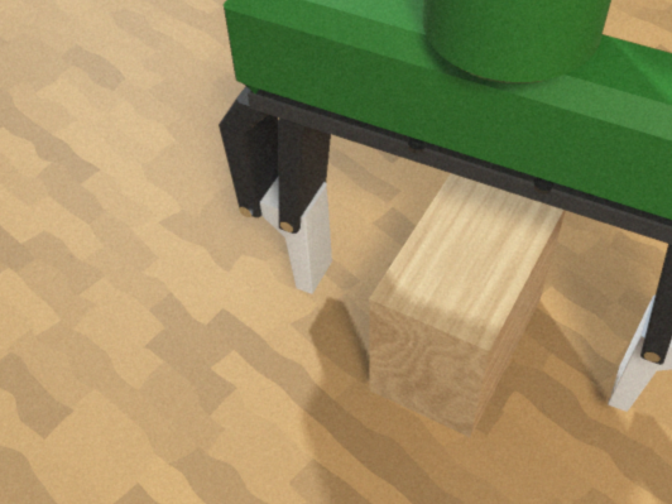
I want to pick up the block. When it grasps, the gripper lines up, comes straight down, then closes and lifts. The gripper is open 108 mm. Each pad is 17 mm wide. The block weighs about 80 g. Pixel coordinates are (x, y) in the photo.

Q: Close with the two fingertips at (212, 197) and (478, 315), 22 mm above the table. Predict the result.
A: A finger hits the block on the way in.
